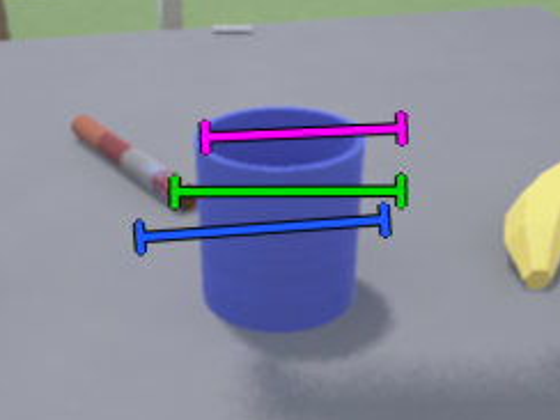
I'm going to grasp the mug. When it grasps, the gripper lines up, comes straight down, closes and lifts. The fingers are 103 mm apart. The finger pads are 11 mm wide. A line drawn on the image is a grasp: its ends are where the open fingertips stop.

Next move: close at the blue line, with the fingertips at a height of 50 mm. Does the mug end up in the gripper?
No
